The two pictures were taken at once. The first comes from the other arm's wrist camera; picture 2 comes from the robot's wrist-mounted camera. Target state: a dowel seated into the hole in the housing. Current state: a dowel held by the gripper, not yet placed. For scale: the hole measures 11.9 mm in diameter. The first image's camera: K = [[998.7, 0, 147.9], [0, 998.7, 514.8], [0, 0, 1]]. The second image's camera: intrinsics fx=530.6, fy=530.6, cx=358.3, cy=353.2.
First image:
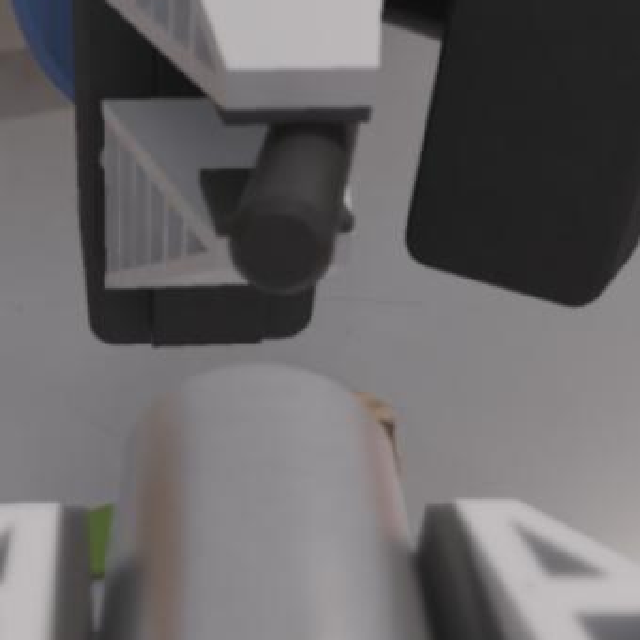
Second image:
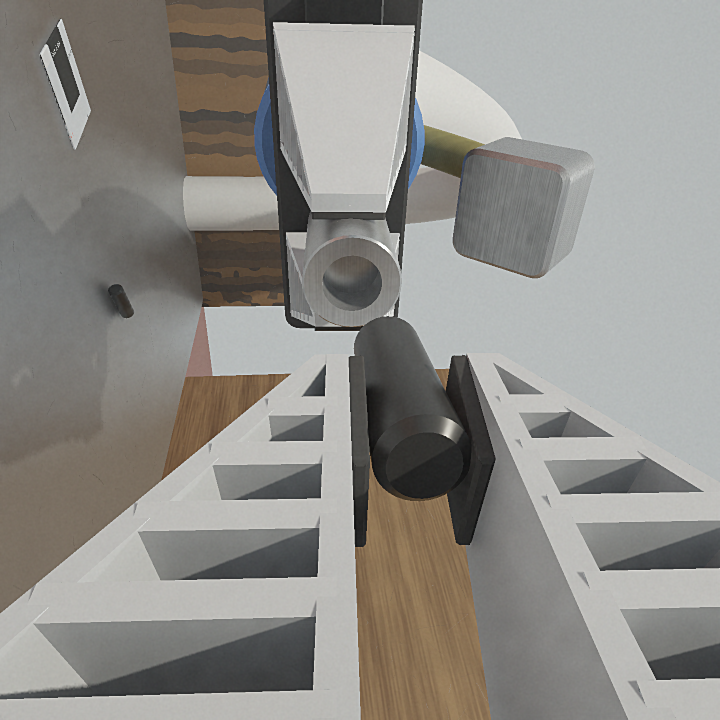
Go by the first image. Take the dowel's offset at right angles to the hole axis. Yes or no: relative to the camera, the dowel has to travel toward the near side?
No

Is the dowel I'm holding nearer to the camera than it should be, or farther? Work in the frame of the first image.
It's nearer than it should be.

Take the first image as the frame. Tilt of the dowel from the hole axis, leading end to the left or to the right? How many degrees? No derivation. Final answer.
10° left

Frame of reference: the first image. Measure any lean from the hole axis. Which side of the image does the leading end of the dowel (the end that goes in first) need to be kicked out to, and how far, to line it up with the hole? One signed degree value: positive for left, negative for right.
-10°

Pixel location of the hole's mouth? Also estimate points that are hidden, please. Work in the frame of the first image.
(254, 476)

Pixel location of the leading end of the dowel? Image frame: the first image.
(278, 252)

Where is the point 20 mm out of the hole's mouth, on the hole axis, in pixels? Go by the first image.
(249, 334)

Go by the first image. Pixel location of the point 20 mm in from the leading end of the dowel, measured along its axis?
(304, 164)

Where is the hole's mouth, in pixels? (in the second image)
(352, 284)

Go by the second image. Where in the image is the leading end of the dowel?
(385, 344)

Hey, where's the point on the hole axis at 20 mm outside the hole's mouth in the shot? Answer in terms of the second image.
(356, 334)

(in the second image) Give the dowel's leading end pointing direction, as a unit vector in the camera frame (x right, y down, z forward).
[-0.07, -0.37, 0.93]

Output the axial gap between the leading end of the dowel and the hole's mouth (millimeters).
28

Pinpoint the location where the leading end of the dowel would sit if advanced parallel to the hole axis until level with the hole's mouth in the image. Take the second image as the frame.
(372, 272)

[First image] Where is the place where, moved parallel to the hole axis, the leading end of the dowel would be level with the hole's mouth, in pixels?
(294, 434)

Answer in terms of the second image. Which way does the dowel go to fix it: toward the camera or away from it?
Away from the camera, 2 mm.

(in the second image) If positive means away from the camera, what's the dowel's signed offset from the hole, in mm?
-2 mm
